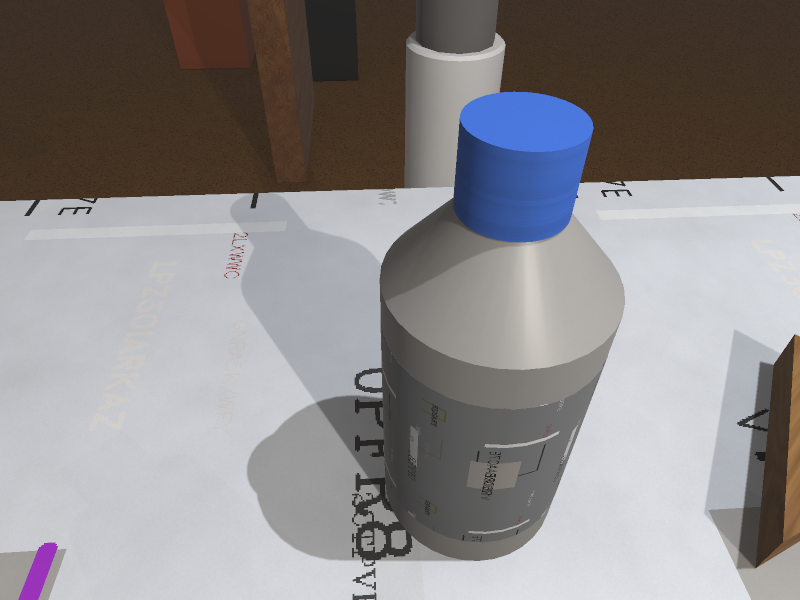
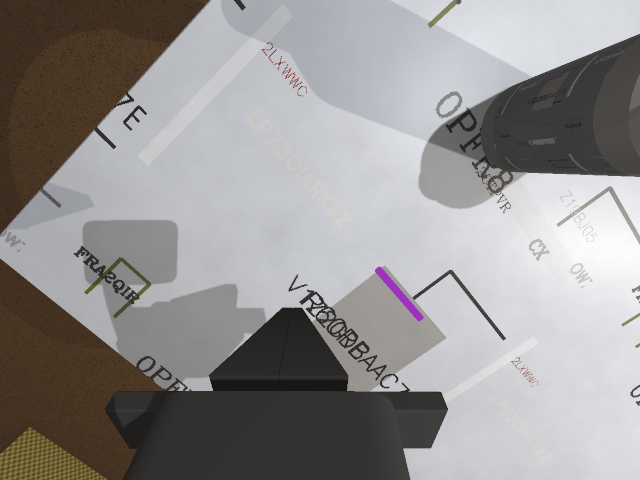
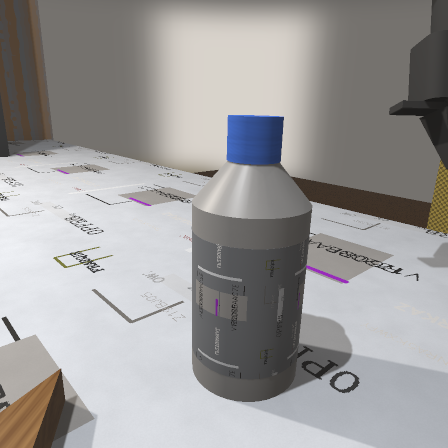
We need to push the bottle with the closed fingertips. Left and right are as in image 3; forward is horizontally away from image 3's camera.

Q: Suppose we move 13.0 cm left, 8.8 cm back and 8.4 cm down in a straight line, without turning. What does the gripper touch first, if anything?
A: The bottle
